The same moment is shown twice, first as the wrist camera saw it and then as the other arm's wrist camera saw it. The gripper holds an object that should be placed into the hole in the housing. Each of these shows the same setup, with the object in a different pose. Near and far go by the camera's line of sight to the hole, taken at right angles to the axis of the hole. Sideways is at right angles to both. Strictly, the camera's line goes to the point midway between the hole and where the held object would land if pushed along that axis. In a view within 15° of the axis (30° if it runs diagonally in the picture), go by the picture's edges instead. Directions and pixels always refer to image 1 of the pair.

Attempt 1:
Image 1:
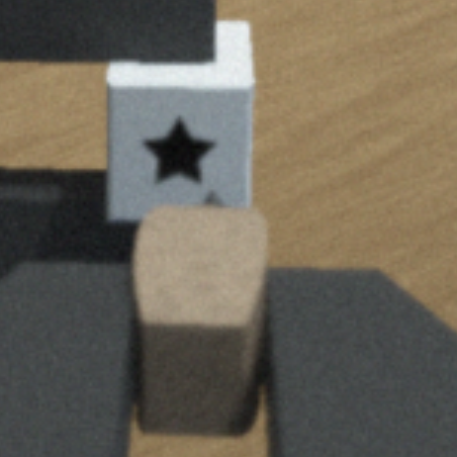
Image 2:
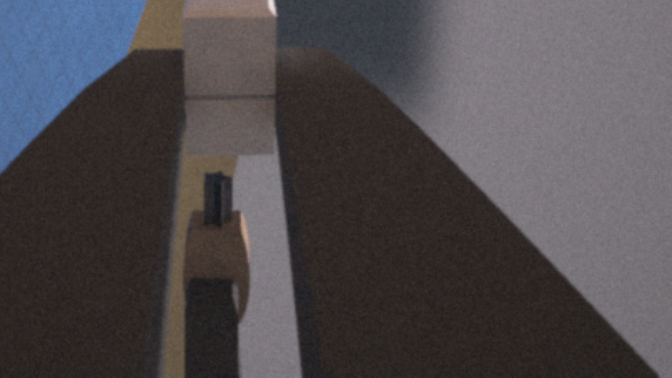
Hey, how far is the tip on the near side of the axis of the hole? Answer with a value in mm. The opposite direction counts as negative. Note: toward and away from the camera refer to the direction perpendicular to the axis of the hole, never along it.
-2.3

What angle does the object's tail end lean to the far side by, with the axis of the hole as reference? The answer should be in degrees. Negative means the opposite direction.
0.9
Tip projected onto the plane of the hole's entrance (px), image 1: (212, 180)

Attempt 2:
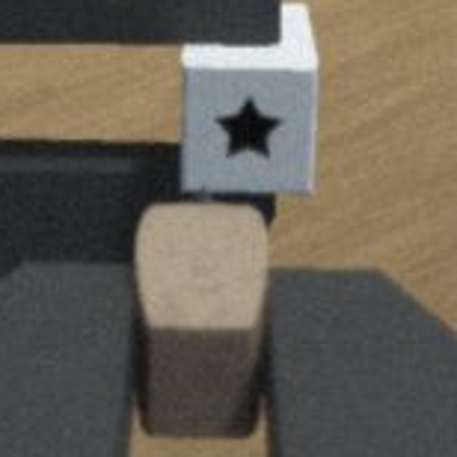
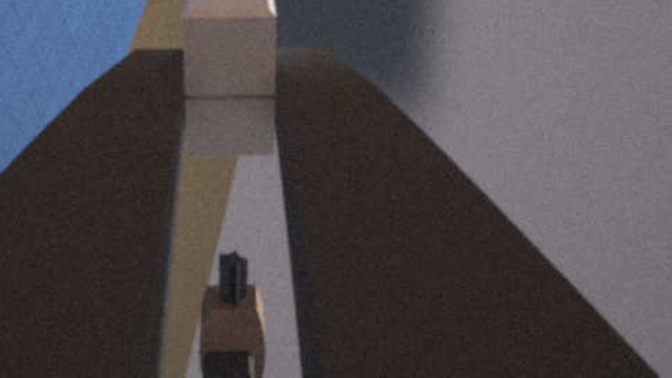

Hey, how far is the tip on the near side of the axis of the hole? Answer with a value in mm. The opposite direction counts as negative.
0.2

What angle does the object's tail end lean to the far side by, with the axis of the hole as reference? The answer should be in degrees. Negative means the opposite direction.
0.0
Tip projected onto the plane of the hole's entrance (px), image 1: (204, 129)

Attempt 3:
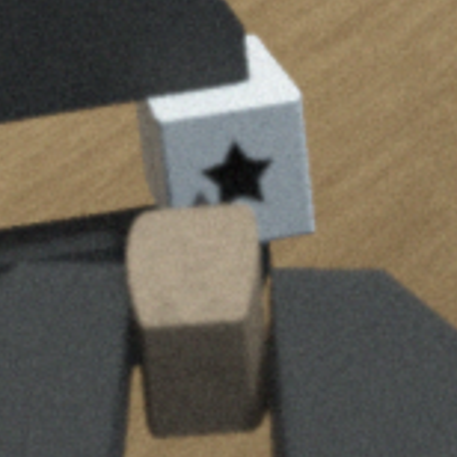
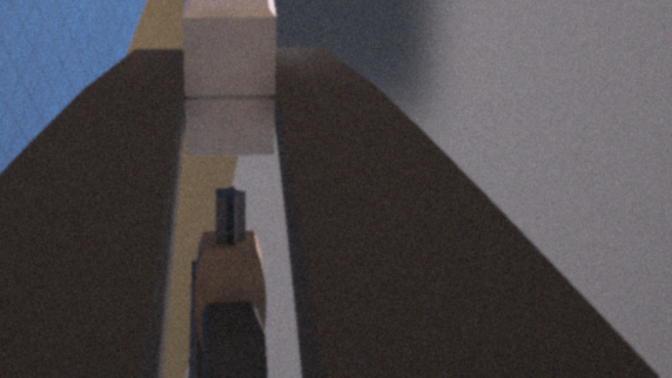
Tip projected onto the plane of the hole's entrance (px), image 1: (189, 188)

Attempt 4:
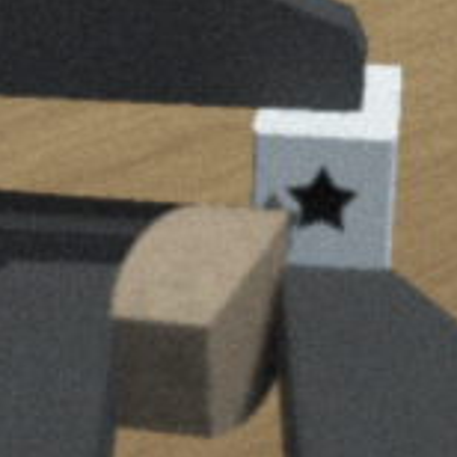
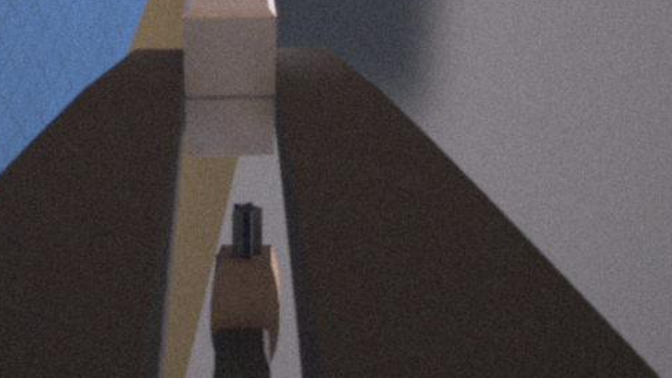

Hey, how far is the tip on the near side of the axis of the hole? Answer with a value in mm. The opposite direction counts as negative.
1.9

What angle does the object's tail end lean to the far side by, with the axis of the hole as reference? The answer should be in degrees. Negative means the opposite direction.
1.8
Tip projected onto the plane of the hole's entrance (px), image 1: (285, 174)

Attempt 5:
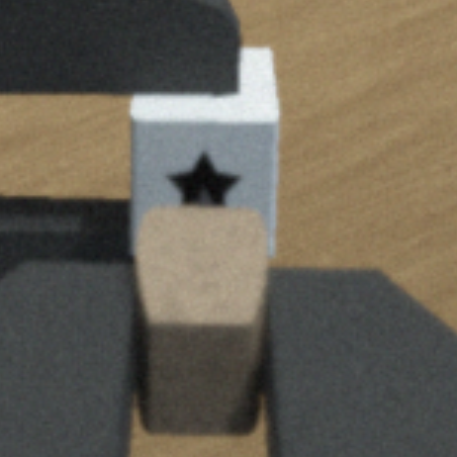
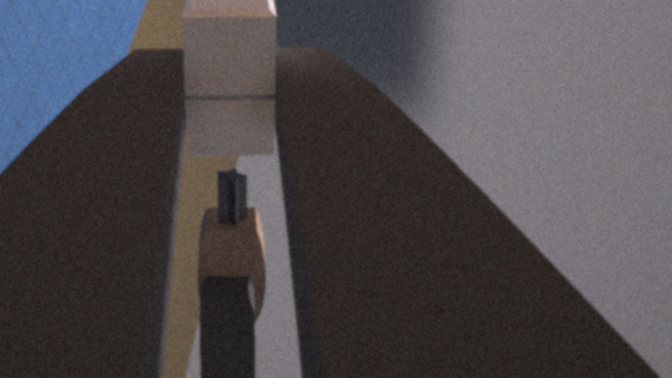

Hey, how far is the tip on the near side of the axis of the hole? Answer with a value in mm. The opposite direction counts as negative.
0.0

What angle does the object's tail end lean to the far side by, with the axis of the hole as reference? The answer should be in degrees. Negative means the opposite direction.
0.0
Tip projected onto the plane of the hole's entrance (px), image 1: (203, 188)

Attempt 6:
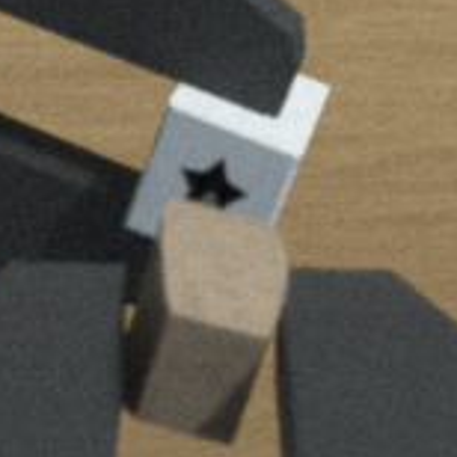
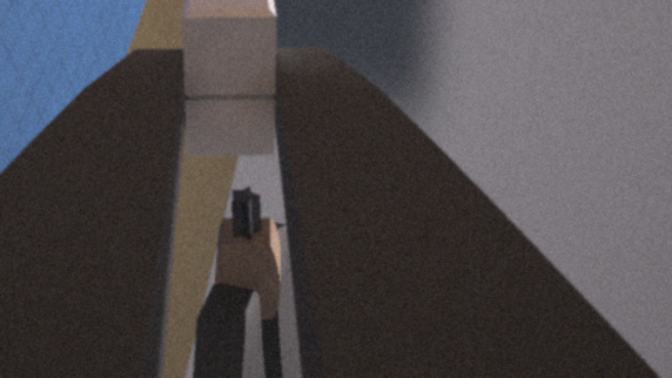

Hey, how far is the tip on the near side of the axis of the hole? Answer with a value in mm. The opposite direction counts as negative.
2.4
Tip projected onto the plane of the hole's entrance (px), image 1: (227, 173)
